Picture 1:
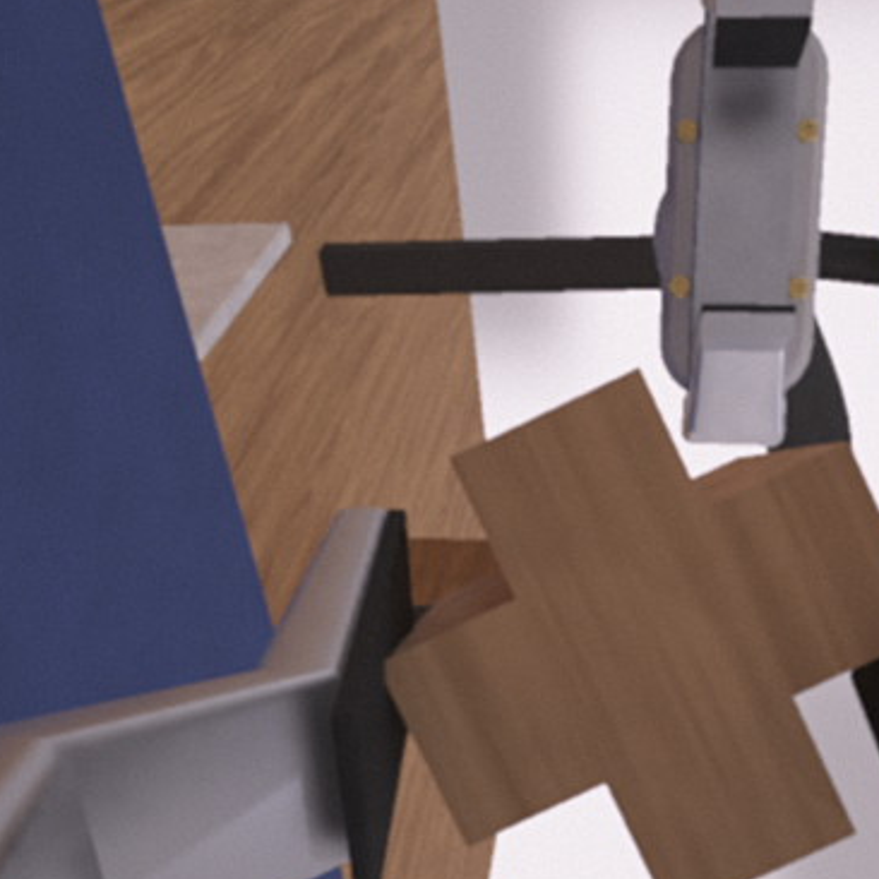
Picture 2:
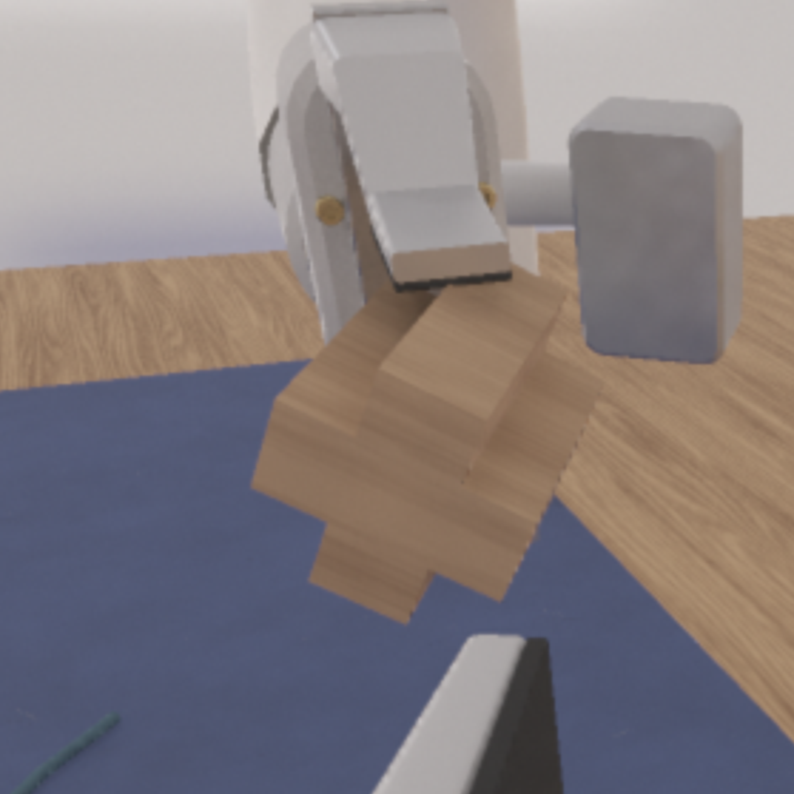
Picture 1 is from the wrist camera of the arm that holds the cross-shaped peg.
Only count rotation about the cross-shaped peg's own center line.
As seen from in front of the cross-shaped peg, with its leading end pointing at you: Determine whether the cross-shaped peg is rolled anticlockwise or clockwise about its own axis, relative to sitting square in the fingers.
clockwise
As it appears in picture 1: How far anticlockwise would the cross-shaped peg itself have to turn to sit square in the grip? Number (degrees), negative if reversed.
-25.6
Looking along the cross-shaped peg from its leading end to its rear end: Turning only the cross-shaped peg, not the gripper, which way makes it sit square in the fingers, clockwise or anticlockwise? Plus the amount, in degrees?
anticlockwise, 25.6 degrees
